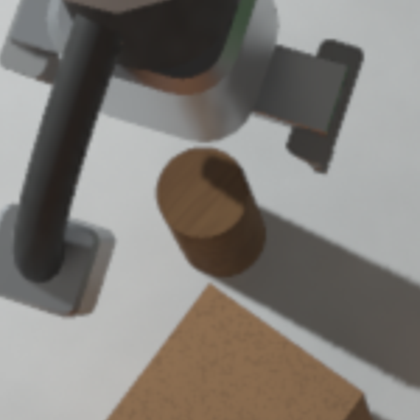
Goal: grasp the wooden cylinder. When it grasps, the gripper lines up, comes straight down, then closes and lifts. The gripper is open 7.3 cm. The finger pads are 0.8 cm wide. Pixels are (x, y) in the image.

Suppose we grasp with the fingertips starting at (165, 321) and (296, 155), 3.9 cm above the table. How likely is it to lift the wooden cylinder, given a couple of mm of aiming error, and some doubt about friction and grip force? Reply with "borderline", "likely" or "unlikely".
borderline
